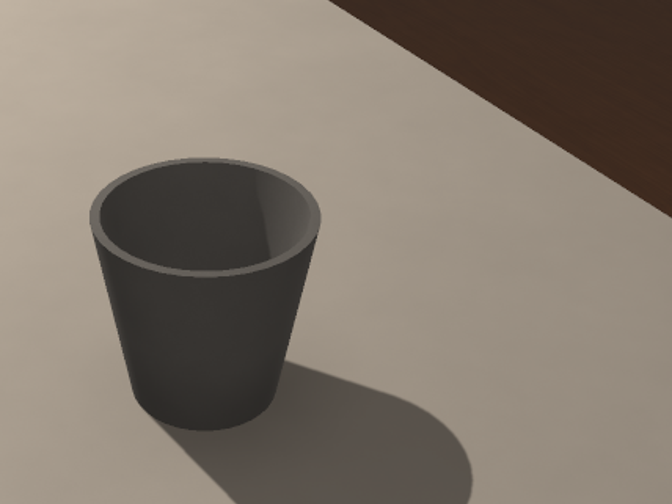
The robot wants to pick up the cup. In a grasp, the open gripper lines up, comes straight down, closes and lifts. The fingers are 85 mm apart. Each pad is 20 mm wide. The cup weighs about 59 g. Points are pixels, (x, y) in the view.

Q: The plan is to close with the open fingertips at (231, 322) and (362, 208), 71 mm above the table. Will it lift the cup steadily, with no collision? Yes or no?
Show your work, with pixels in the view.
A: Way in: clear.
The fingers overlap it by 6 mm from their tips.
They meet a corner or a slope.
That's too steep for friction to hold.
Answer: No
